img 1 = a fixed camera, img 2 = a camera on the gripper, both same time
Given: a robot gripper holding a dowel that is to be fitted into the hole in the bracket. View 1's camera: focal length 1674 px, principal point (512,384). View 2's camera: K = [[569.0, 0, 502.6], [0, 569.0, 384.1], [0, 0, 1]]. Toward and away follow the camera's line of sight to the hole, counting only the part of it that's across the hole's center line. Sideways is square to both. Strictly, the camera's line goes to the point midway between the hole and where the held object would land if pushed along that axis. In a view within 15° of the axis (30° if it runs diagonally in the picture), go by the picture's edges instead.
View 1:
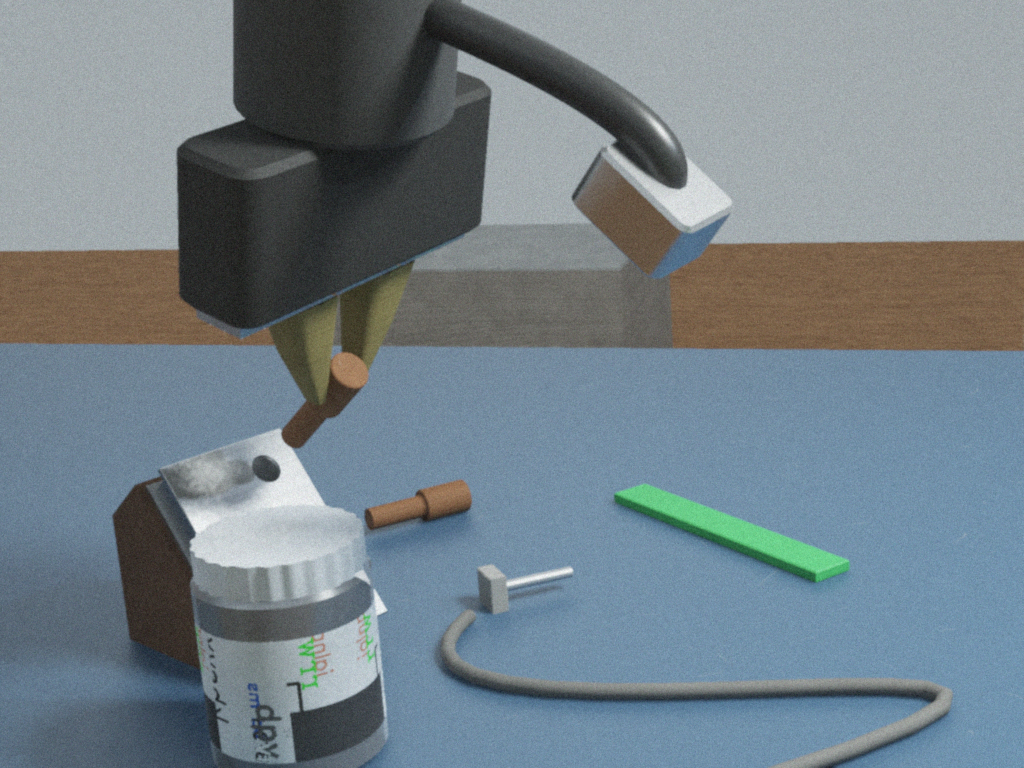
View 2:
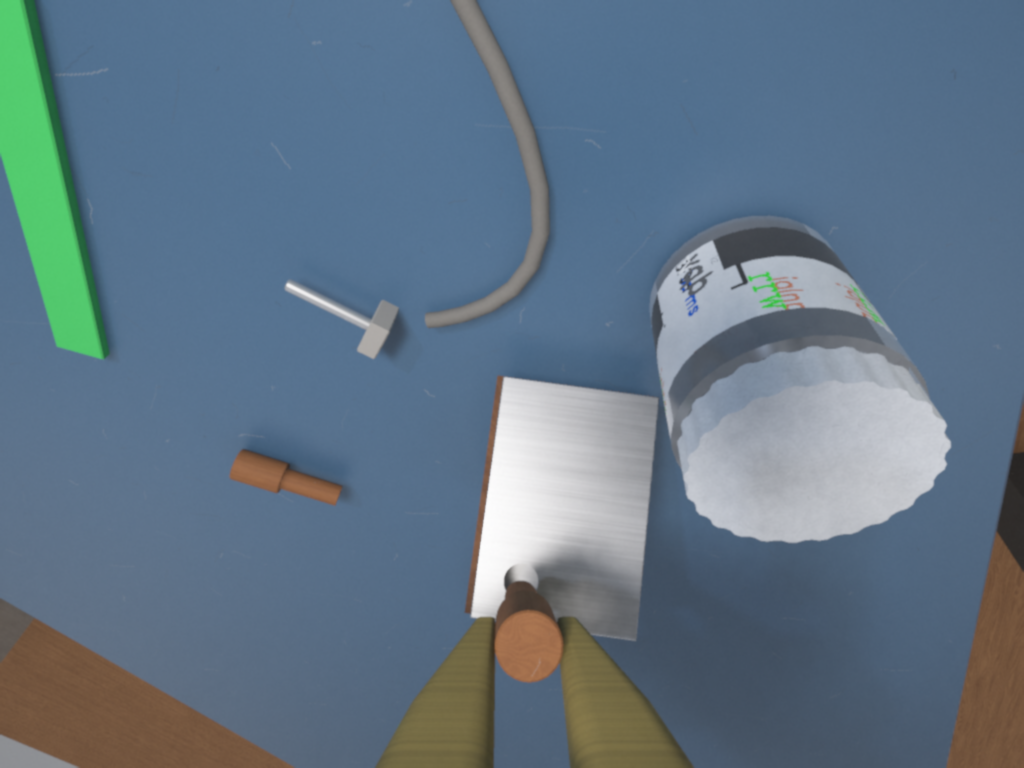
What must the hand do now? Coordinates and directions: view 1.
Shift the dowel 0.8 mm closer to the camera. Then slide it straight in.
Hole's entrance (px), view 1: (266,468)
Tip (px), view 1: (293,436)
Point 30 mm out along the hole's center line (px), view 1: (297,431)
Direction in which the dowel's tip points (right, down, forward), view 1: [-0.50, 0.51, 0.70]
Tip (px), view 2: (521,597)
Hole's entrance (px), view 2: (520,581)
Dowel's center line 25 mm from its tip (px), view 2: (524,617)
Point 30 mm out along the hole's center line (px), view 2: (524,600)
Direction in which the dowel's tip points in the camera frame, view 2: [-0.01, 0.15, 0.99]
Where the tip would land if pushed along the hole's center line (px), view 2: (518,582)
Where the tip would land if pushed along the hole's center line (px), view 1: (267,467)
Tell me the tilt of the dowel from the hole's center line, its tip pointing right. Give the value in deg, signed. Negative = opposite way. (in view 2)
0
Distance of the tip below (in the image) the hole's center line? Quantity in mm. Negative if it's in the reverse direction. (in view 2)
+0.2
